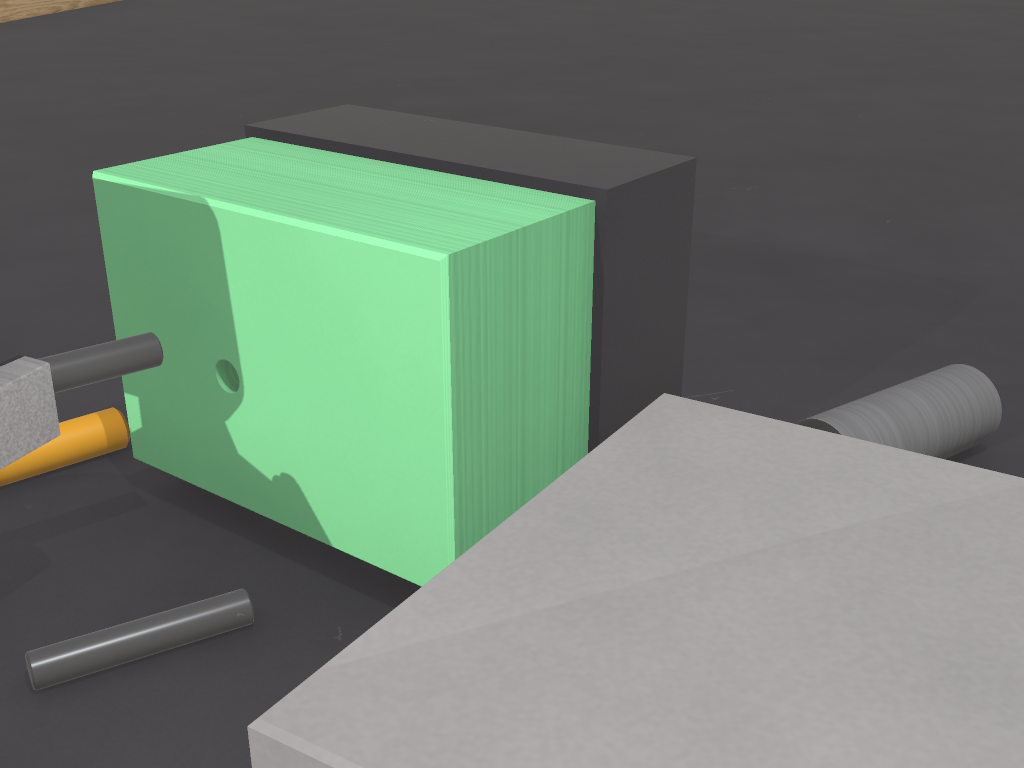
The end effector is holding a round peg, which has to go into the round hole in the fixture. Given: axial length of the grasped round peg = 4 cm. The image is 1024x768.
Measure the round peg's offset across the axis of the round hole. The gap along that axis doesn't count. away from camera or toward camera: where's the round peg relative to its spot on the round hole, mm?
away from camera, 6.7 mm

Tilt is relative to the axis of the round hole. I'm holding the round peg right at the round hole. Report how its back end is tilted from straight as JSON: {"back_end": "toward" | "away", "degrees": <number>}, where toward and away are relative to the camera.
{"back_end": "away", "degrees": 10.8}

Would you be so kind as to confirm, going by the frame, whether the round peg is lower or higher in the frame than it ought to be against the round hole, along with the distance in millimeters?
Higher, 10.2 mm

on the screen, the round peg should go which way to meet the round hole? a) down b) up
a

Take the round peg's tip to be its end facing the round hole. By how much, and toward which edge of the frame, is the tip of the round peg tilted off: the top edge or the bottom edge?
5.7° toward the bottom edge

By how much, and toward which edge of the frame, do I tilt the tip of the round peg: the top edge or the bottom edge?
5.7° toward the top edge
